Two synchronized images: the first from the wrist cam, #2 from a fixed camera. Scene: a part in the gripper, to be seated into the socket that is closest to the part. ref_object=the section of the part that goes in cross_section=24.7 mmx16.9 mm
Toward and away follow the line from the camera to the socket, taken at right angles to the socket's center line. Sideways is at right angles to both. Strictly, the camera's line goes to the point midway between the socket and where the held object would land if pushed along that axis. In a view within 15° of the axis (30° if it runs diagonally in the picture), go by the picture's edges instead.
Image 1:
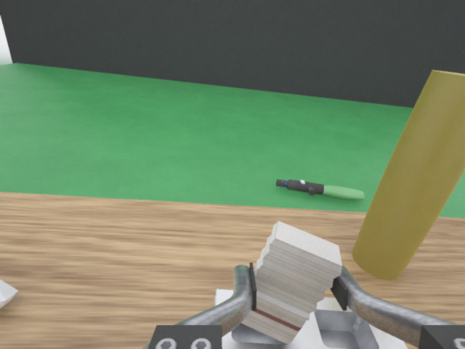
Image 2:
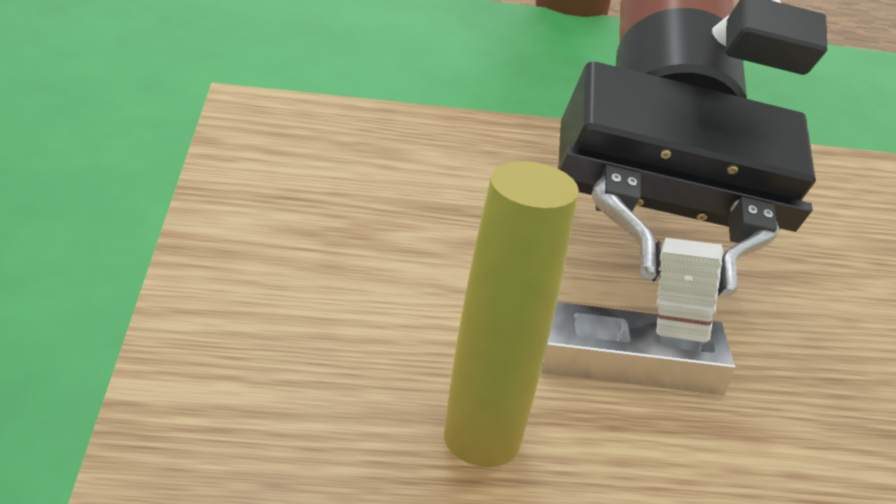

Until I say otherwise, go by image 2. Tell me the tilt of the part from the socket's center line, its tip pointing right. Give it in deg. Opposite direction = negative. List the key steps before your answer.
Tip at (684, 328)
30 mm back along its center line: (689, 277)
If it were straight, that would be at (701, 277)
The difference has a component of 11.2 px left
At about 2.23 px/mm, that's 11.2 / 2.23 = 5.0 mm
Its top leans asin(5.0 / 30) = 10° that way, so its tip points right
So: 10
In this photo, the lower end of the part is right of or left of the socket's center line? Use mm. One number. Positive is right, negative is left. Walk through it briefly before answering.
Tip at (684, 328), socket at (686, 337)
Gap along the axis ≈ 5.1 mm
Pushed straight in, it lands at (681, 336)
Its miss has a component of 4.4 px left
Scale that way ≈ 2.15 px/mm
Offset = 4.4 / 2.15 = 2.0 mm
So: -2.0
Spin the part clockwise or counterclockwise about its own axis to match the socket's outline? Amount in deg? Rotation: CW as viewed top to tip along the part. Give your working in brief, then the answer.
Across its tip, its midline runs from (659, 325) to (709, 332)
Matched to the socket, that would run from (659, 329) to (709, 328)
So it's rolled about 15° clockwise
So: counterclockwise, 15 deg
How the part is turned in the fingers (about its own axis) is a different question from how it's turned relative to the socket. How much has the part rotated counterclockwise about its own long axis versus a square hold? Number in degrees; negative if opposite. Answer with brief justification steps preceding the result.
Across its tip, its midline runs from (659, 325) to (709, 332)
Square in the fingers, that would run from (659, 329) to (709, 328)
So it's rolled about 15° clockwise
So: -15
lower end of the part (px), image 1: (265, 317)
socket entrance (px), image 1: (259, 322)
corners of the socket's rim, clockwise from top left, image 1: (231, 303), (283, 306), (290, 345), (231, 341)
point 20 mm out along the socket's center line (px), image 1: (266, 293)
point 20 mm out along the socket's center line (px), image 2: (696, 304)
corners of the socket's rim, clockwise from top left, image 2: (656, 322), (709, 329), (716, 353), (661, 346)
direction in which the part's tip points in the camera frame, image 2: [0.05, 0.82, 0.56]
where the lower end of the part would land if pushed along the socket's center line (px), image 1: (263, 323)
